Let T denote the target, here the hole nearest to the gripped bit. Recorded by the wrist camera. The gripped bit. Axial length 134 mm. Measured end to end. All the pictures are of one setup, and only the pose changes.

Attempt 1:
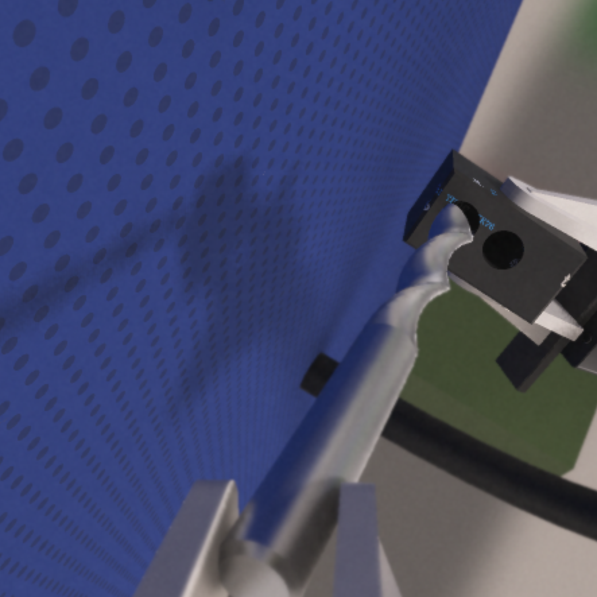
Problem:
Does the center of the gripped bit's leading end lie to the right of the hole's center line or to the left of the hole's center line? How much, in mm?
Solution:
left, 0.3 mm

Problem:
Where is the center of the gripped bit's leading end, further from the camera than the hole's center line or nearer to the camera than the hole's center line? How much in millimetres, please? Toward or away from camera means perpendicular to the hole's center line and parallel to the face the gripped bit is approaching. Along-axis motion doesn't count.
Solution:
nearer, 2.4 mm

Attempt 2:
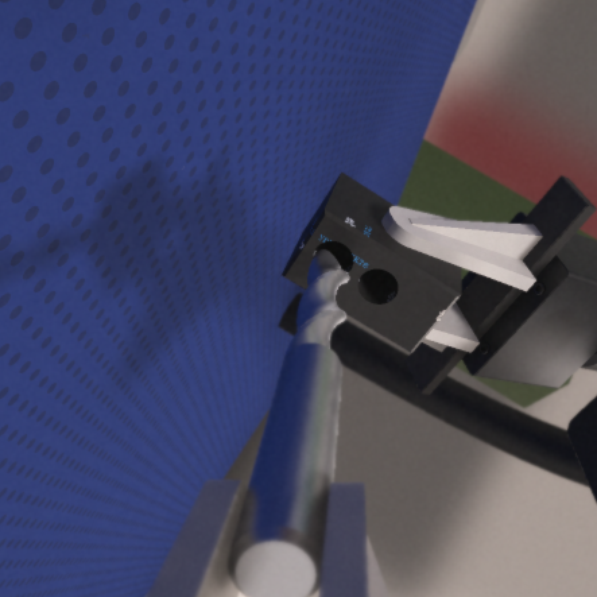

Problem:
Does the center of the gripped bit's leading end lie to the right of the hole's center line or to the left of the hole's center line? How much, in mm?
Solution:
0.0 mm

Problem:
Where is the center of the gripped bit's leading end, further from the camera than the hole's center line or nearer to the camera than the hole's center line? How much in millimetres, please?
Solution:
further, 2.2 mm

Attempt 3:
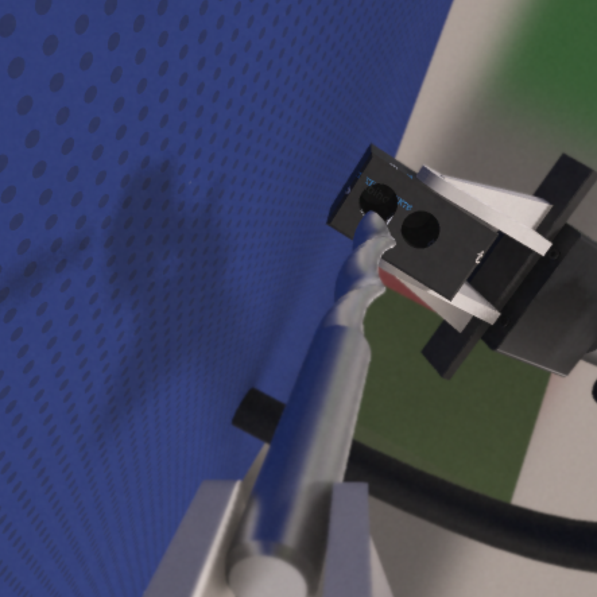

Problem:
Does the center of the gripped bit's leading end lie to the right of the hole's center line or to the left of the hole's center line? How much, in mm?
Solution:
left, 0.3 mm

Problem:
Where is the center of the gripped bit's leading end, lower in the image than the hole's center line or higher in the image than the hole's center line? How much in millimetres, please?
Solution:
lower, 4.8 mm
